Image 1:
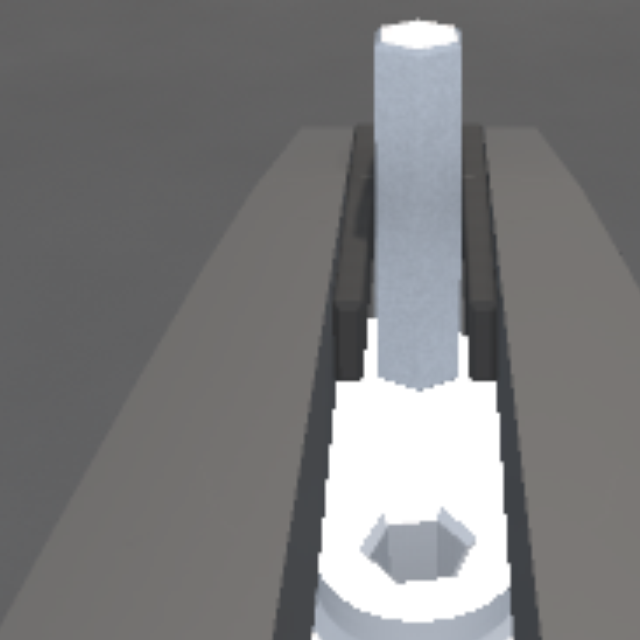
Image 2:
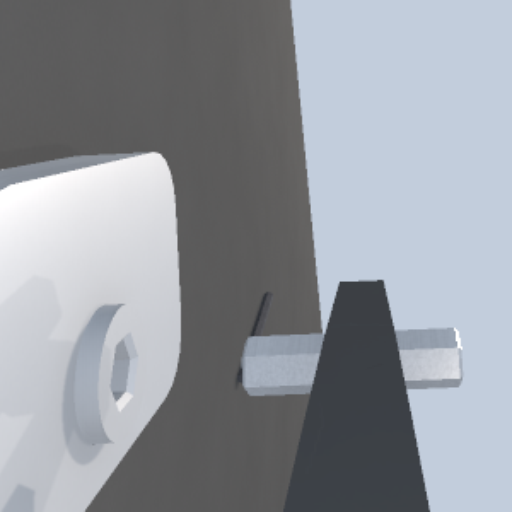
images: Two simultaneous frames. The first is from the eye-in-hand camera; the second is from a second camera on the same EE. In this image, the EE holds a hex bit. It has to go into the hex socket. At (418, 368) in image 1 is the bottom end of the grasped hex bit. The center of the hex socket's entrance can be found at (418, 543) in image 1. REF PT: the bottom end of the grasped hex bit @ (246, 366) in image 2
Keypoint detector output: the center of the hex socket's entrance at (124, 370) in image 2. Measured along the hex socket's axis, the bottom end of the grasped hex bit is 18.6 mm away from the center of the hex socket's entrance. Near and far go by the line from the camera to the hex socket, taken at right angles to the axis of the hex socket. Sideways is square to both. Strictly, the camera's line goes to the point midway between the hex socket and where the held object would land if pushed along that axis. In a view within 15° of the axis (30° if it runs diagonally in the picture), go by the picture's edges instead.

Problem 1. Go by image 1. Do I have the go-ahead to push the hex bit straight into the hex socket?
No. Twist the hex bit 21° clockwise, as seen from its tail end. Then slide it straight in.
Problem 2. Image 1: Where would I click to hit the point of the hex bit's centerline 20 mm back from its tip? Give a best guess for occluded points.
(418, 167)
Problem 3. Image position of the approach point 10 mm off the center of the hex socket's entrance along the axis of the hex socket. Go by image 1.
(418, 450)
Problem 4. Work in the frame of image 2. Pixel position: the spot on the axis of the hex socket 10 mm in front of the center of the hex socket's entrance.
(190, 368)
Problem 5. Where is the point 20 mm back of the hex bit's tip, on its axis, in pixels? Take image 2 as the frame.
(377, 360)
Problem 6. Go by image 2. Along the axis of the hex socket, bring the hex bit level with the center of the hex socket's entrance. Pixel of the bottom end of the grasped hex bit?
(124, 371)
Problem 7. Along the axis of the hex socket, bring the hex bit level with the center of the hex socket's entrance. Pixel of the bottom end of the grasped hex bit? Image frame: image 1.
(419, 543)
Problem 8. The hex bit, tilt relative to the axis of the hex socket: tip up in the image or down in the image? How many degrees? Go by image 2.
0°
